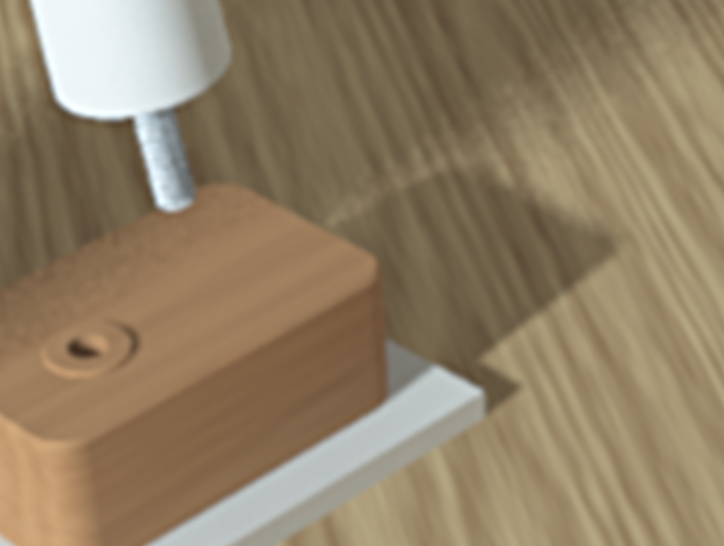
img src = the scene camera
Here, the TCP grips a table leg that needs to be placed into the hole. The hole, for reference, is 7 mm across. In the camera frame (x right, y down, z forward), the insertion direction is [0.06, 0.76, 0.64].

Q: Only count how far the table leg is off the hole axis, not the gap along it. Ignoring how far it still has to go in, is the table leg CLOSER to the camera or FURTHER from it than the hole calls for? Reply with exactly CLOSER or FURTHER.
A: CLOSER
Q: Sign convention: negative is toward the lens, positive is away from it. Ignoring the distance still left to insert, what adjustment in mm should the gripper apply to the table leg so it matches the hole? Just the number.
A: 22.1
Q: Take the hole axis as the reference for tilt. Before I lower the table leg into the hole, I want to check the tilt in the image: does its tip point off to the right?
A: Yes
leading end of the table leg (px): (177, 199)
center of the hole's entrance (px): (87, 346)
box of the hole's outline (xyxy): [66, 334, 108, 358]
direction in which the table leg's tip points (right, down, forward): [0.18, 0.75, 0.63]
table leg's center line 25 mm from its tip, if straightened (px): (160, 48)
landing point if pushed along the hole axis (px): (201, 410)
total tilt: 7°
